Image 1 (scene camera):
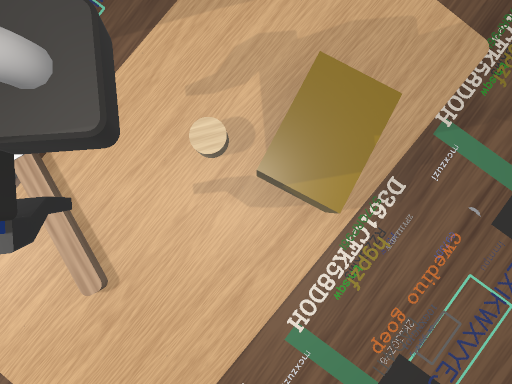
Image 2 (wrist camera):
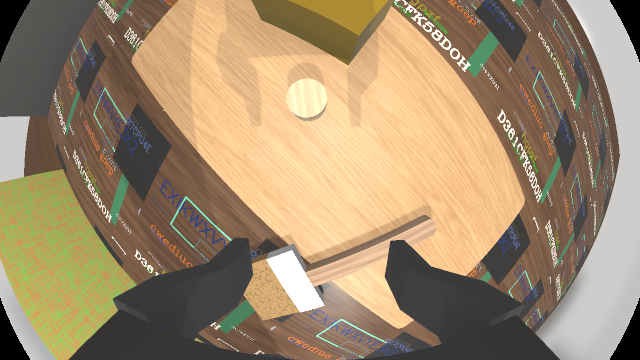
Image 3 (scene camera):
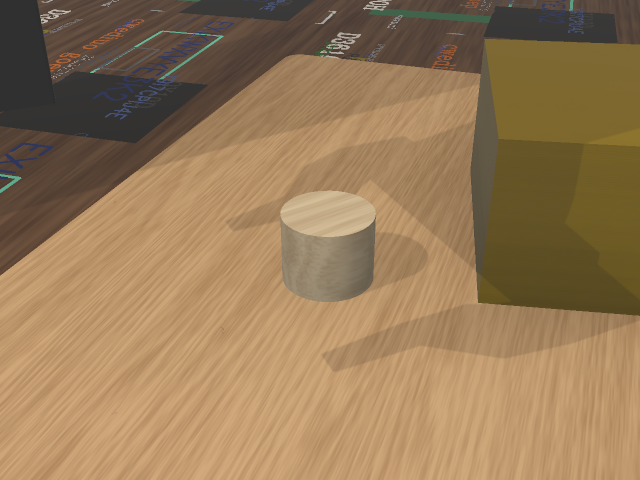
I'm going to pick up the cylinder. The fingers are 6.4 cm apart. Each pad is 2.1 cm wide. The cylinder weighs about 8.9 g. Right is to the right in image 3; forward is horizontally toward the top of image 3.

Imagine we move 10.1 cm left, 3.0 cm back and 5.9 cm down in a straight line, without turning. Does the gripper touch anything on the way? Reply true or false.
false
